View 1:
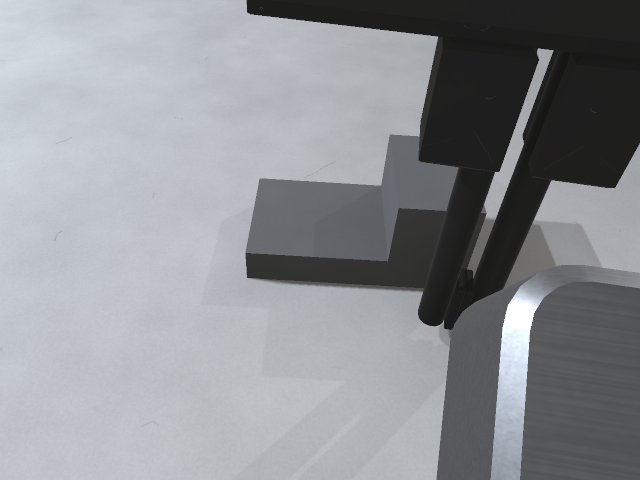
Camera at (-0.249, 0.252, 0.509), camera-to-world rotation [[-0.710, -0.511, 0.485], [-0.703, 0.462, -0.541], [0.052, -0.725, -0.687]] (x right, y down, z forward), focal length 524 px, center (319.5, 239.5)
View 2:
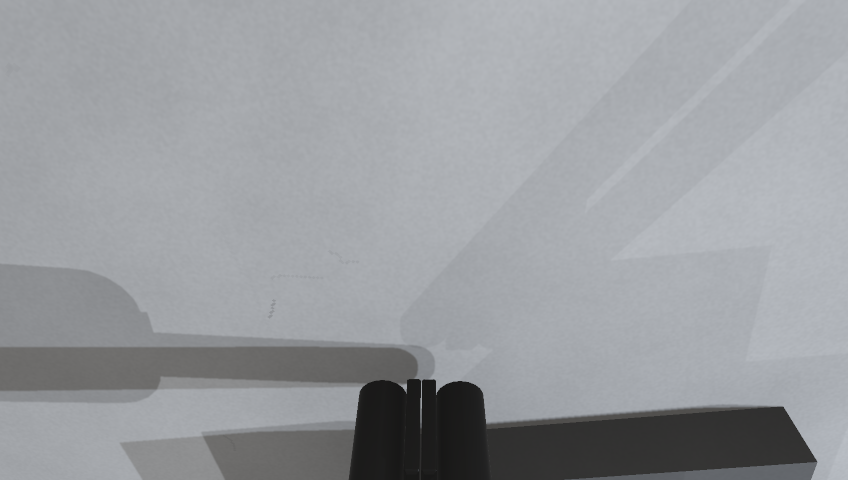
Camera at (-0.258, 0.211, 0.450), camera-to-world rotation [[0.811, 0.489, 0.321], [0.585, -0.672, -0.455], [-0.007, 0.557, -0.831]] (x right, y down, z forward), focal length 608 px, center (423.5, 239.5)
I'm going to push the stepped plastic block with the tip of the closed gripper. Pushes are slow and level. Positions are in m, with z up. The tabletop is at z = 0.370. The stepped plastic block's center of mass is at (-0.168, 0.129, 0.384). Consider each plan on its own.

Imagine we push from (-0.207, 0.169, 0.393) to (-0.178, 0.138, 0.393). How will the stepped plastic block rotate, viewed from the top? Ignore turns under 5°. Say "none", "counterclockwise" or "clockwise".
none

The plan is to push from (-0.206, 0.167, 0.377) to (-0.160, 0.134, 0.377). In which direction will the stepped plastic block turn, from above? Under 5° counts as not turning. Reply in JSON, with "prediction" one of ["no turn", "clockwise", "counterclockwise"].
{"prediction": "clockwise"}

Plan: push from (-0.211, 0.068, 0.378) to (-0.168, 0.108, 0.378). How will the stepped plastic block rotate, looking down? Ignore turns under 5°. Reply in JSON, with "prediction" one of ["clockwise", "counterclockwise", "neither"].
{"prediction": "counterclockwise"}
